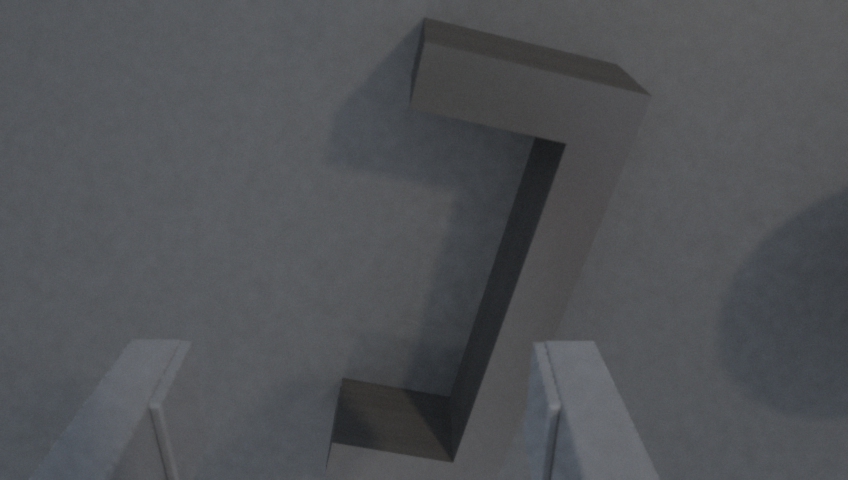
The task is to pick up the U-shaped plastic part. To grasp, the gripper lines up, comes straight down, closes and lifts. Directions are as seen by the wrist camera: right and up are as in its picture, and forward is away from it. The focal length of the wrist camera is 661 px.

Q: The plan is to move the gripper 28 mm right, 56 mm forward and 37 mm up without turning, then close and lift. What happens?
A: It's held firmly, and lifts cleanly.

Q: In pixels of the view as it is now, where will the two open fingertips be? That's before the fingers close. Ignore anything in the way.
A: (373, 208) and (596, 209)
